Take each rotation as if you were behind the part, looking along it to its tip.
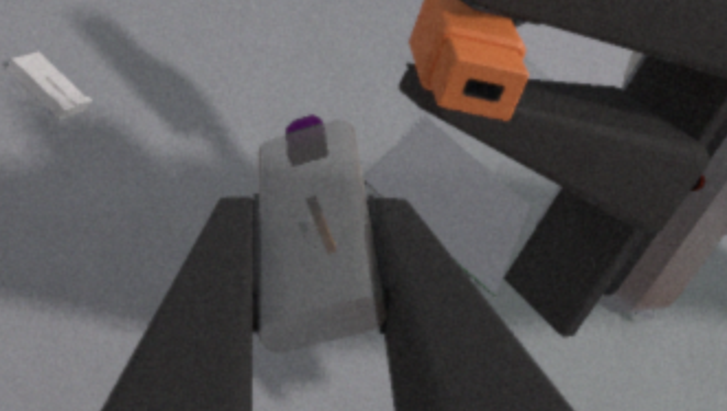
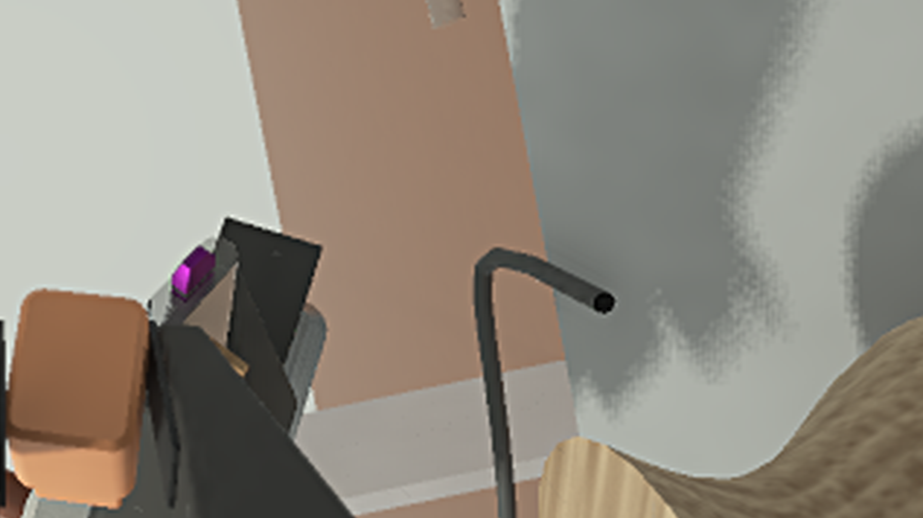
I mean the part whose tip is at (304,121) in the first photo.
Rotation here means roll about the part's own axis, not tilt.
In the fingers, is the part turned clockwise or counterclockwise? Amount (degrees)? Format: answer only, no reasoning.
20° counterclockwise
